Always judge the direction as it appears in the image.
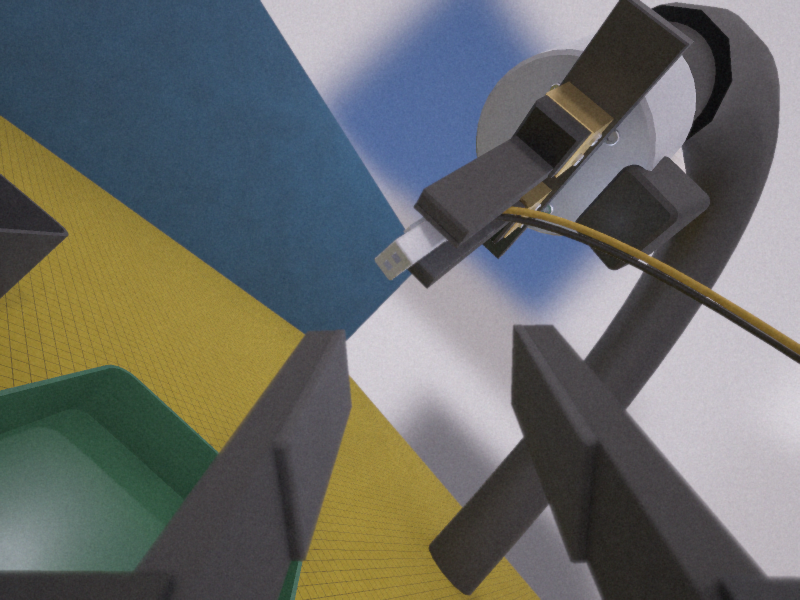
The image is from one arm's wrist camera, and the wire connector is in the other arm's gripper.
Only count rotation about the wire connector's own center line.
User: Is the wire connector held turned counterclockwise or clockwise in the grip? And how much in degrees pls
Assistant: 14° clockwise
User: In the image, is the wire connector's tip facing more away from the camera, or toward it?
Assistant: toward
